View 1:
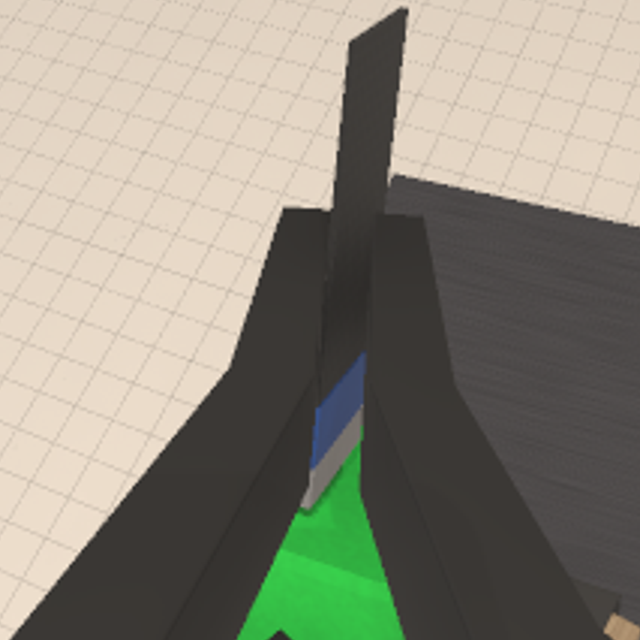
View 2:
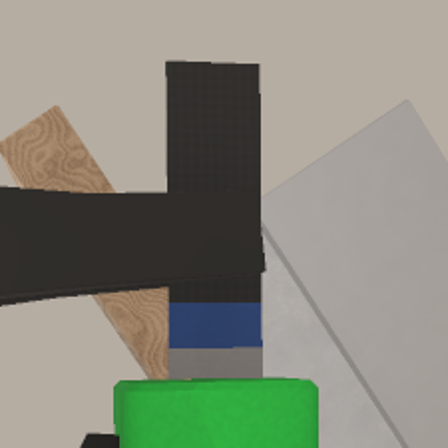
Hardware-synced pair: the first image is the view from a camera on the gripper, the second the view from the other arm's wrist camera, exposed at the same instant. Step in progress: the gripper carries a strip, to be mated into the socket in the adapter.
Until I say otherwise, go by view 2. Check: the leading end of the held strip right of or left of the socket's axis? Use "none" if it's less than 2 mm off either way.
none
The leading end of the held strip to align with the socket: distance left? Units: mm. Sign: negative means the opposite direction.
0
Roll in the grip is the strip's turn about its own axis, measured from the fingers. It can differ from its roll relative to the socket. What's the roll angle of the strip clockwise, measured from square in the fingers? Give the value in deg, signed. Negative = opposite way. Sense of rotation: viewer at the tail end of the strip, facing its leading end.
19
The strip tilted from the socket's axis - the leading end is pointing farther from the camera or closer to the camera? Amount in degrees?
0°
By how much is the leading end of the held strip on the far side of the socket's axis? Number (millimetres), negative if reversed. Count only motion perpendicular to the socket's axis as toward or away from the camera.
0
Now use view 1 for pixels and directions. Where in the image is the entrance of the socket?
(329, 473)
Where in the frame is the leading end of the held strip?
(330, 471)
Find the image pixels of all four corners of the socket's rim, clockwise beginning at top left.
(345, 435), (364, 440), (311, 515), (291, 509)
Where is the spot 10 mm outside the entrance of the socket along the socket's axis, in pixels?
(340, 376)
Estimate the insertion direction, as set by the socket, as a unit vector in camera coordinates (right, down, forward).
[-0.07, 0.92, 0.38]
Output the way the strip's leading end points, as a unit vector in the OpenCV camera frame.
[-0.08, 0.93, 0.37]
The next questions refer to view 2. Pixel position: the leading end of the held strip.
(215, 378)
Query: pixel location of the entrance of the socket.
(215, 379)
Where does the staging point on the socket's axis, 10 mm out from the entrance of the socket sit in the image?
(214, 304)
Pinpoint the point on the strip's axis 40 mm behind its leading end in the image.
(213, 73)
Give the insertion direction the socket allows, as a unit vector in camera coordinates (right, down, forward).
[0.02, 1.00, 0.04]
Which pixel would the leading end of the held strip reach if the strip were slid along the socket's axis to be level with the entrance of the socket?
(215, 379)
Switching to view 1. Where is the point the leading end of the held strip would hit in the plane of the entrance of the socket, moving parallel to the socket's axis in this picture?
(329, 473)
